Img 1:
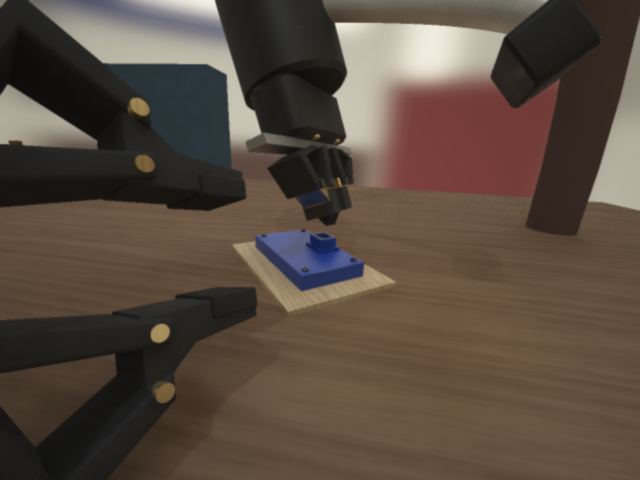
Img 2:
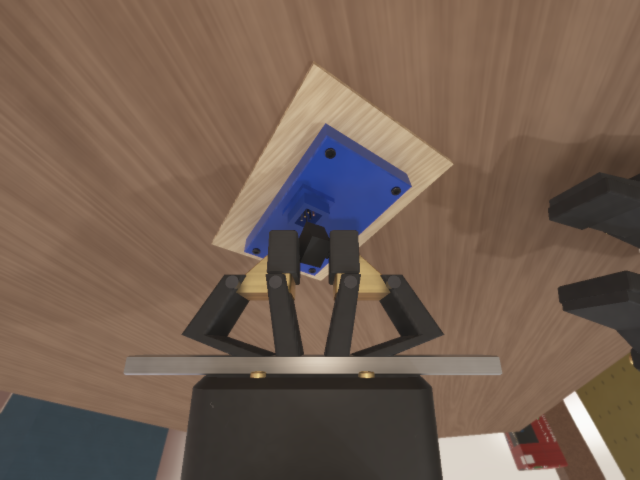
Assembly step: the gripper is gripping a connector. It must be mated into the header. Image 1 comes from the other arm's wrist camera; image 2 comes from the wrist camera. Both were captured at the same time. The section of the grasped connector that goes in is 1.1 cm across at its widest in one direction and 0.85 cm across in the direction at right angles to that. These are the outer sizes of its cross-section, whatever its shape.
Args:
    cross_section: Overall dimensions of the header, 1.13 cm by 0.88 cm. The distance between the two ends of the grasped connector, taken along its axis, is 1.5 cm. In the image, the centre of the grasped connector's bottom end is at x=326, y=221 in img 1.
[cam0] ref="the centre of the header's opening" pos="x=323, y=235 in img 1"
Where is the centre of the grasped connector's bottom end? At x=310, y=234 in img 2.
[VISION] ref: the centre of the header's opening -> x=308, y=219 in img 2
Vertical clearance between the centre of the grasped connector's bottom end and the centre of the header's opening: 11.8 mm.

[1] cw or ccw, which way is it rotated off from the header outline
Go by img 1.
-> ccw
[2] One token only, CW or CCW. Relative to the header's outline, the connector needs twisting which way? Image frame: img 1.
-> CW
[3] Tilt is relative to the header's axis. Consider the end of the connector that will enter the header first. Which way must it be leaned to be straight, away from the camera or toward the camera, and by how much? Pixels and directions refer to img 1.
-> Toward the camera, 16°
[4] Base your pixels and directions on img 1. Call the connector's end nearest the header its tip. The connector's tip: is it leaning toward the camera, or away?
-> away
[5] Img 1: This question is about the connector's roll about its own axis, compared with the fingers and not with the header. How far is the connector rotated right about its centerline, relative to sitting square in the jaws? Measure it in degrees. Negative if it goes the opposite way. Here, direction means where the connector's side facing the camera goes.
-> -24
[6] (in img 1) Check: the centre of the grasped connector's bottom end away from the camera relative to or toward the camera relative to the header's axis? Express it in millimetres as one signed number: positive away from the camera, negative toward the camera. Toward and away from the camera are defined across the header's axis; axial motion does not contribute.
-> -2
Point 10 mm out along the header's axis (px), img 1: x=323, y=223
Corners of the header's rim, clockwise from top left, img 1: x=314, y=234, x=324, y=233, x=332, y=237, x=322, y=238
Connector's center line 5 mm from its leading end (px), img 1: x=328, y=215
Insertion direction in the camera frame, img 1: [-0.04, 0.94, 0.33]
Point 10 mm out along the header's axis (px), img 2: x=308, y=235
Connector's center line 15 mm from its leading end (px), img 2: x=316, y=252
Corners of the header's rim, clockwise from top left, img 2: x=306, y=208, x=322, y=215, x=309, y=229, x=294, y=223
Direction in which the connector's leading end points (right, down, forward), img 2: [-0.19, -0.48, 0.86]
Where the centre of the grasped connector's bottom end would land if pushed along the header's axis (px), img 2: x=309, y=215
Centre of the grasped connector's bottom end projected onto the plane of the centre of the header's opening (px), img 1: x=325, y=236
